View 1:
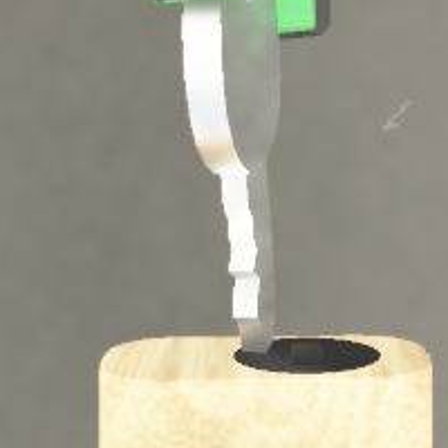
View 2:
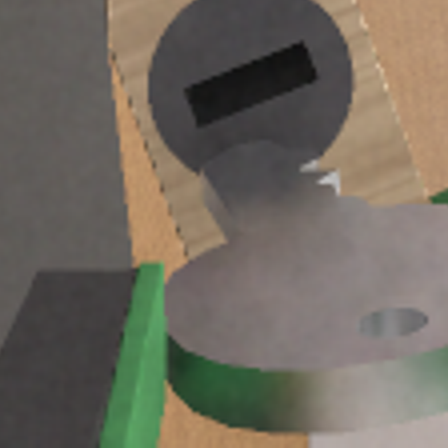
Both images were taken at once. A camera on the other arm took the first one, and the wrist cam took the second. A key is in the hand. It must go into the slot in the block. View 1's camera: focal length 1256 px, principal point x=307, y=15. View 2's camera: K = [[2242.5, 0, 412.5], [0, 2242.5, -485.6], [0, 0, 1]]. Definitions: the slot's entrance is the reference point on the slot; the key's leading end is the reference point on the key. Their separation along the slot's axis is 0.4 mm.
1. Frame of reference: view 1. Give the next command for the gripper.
Tilt the key's back end 4° to the right and 7° away from the viewer, pivoting on its tip. Twist it 13° anticlockwise, as seen from its back end. Move the key 4.9 mm to the right and 1.7 mm toward the viewer. Then guide it straight in.
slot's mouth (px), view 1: x=306, y=354
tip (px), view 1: x=257, y=347
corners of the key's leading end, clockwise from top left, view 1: x=248, y=342, x=272, y=342, x=266, y=352, x=242, y=352
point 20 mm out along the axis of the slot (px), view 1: x=306, y=150
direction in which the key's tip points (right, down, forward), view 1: [0.07, 0.99, 0.10]
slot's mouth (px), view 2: x=251, y=84
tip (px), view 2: x=252, y=159
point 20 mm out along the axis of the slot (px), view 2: x=274, y=163
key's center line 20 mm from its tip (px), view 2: x=321, y=253
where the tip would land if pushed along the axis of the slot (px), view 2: x=251, y=158
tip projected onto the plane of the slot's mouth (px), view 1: x=257, y=351
